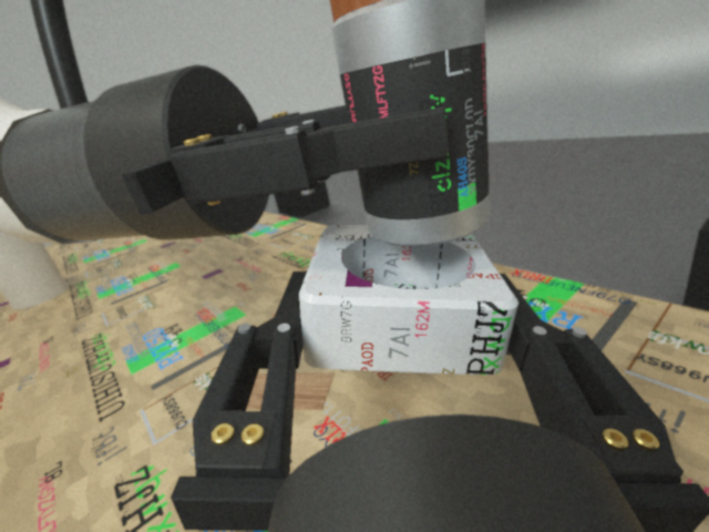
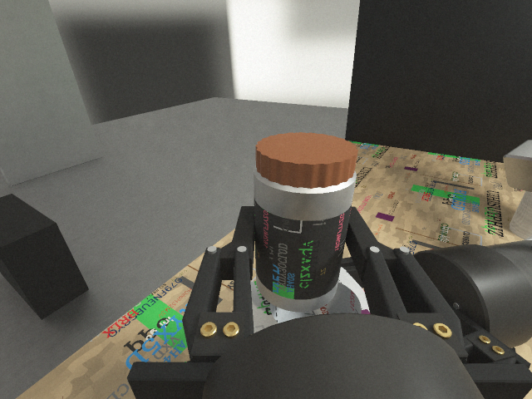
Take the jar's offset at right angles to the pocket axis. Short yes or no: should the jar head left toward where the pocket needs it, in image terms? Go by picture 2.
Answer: No

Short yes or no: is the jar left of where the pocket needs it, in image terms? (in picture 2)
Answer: Yes

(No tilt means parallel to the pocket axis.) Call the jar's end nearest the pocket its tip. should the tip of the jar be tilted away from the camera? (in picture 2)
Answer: no

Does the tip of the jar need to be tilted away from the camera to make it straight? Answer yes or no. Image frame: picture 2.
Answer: no

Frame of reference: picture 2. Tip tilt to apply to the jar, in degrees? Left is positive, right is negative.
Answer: -5°

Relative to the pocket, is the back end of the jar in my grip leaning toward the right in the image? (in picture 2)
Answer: Yes

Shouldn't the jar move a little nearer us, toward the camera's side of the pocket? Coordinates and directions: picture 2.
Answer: Yes

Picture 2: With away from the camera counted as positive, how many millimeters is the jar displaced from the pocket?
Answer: 5.8 mm
